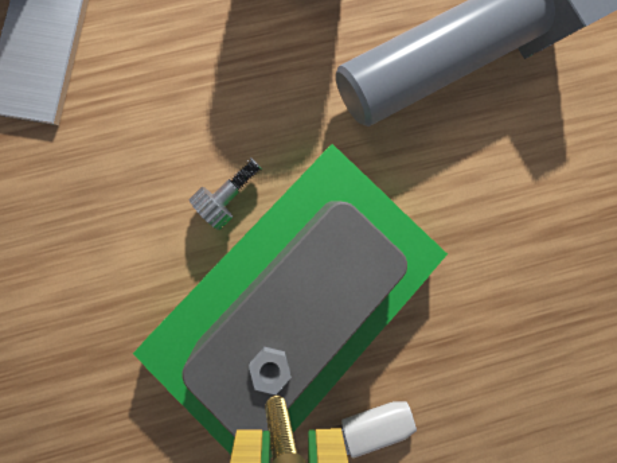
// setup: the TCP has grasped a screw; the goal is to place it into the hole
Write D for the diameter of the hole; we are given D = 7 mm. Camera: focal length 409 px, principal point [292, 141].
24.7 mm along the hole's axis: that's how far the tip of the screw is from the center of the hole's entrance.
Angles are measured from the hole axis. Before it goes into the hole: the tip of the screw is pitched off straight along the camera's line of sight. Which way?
Toward the lens

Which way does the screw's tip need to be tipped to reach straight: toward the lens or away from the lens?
Away from the lens, by 10°.

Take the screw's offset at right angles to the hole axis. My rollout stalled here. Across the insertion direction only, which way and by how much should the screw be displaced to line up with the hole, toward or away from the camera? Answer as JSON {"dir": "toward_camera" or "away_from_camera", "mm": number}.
{"dir": "away_from_camera", "mm": 1.4}

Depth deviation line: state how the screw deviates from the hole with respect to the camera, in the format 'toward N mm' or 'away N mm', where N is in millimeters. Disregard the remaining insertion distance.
toward 1.4 mm

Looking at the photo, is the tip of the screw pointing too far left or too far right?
It's pointing too far left.

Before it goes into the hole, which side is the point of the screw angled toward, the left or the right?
It's angled toward the left.

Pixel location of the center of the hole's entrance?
[269, 372]

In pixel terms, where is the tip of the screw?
[275, 405]

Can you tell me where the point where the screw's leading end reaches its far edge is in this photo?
[275, 416]

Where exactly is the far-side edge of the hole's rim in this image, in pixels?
[269, 383]

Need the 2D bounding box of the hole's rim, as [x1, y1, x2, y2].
[259, 361, 280, 383]

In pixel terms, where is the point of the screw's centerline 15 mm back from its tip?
[283, 447]

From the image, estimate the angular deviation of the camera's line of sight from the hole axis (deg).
22°

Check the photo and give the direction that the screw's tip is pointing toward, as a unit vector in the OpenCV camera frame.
[-0.17, -0.04, 0.99]

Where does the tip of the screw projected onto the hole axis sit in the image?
[268, 411]

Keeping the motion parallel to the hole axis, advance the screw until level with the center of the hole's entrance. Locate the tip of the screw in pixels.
[275, 368]

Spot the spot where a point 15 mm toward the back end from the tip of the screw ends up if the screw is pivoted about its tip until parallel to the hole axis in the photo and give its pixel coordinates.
[275, 437]
